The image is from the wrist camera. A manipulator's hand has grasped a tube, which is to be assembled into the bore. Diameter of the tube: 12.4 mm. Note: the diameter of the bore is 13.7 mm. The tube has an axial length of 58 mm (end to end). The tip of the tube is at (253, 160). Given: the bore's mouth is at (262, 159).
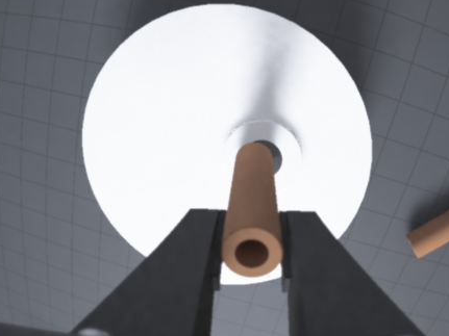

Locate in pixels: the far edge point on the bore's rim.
(257, 177)
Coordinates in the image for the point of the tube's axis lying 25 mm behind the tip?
(253, 189)
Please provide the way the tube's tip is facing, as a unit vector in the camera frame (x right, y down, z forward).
[0.01, -0.42, 0.91]
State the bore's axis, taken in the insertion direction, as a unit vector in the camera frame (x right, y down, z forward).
[0.10, -0.41, 0.91]
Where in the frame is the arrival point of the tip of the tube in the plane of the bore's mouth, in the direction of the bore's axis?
(254, 158)
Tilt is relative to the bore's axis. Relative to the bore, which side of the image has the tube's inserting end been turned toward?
Left
